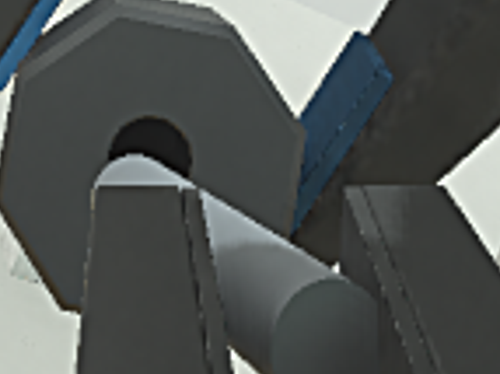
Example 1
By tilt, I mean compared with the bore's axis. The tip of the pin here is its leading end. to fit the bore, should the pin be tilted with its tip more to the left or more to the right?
right
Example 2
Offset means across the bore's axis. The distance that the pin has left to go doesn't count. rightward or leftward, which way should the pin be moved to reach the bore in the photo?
rightward
